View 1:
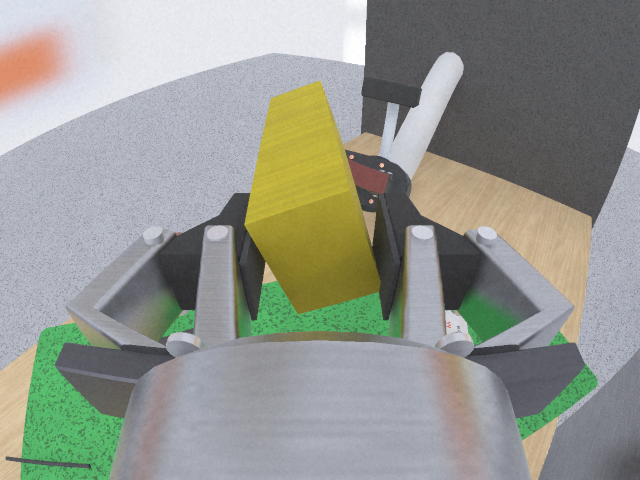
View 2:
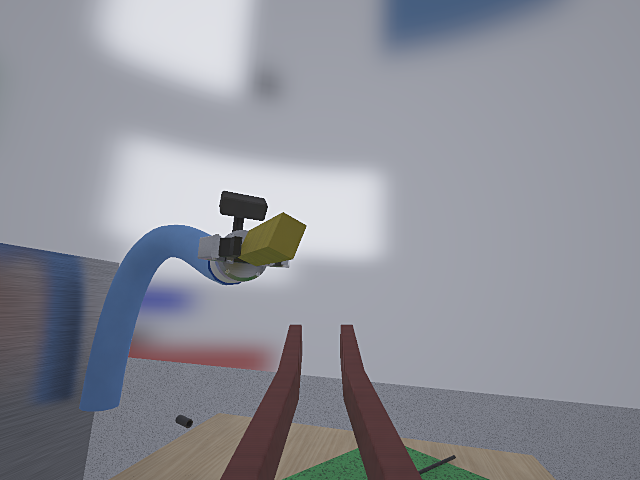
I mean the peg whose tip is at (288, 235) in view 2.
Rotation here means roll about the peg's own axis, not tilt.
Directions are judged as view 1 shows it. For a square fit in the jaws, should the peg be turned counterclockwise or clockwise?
Clockwise

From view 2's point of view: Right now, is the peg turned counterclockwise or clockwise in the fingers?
Clockwise
